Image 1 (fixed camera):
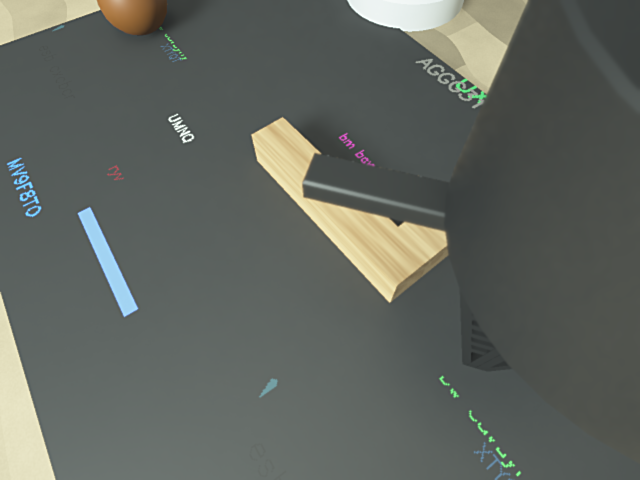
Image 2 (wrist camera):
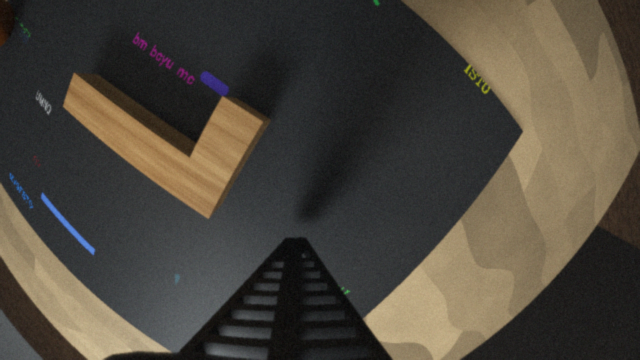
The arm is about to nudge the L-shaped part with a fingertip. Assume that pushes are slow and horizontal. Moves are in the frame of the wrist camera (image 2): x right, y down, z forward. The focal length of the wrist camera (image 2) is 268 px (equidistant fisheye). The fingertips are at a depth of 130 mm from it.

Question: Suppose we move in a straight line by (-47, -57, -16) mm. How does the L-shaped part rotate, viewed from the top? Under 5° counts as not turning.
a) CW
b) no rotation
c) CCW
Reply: c
